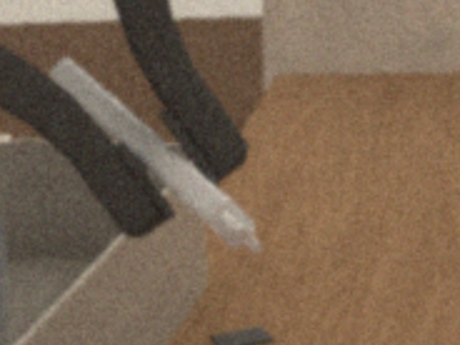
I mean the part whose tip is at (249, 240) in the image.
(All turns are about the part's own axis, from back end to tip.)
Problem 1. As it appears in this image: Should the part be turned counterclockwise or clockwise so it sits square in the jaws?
clockwise
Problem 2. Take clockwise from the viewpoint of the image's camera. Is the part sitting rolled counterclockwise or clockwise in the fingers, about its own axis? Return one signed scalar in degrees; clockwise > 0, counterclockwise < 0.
-7
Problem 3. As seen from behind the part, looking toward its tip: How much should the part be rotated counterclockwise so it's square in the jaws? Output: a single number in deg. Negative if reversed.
7
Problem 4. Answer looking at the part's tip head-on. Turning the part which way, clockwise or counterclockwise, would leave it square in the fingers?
clockwise
